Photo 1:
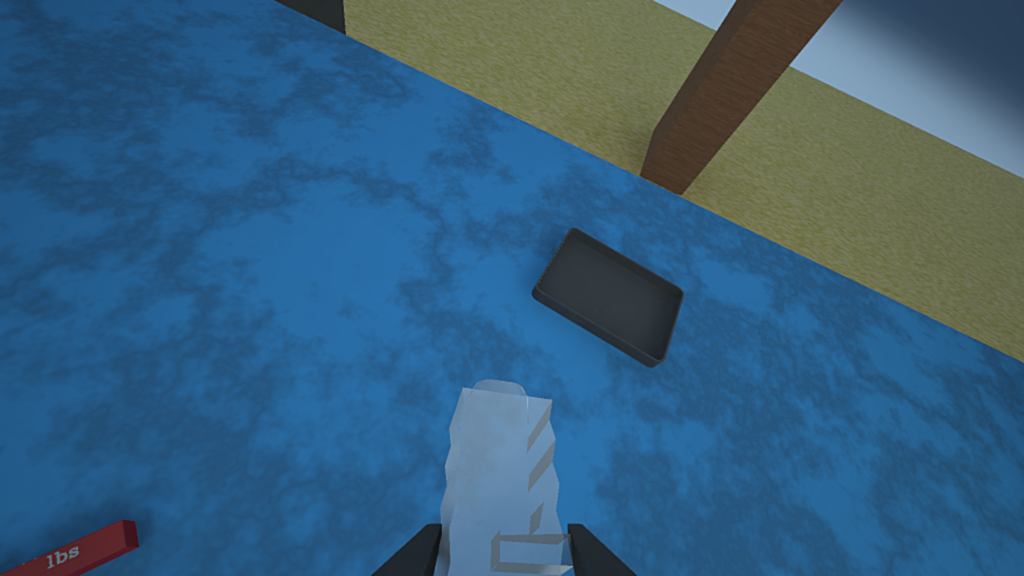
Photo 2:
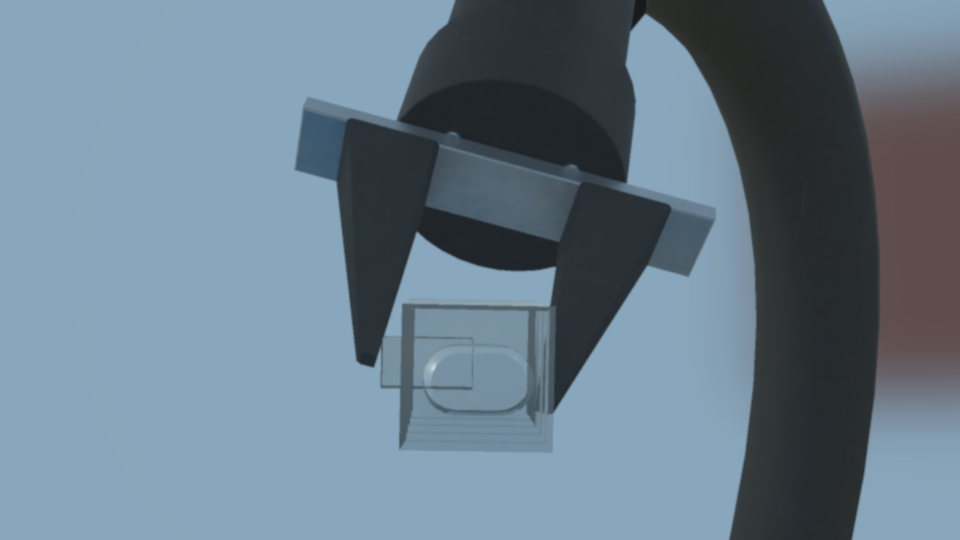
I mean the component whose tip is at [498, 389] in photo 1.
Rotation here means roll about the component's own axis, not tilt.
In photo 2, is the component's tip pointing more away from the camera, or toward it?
toward
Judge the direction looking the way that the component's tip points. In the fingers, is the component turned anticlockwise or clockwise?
clockwise
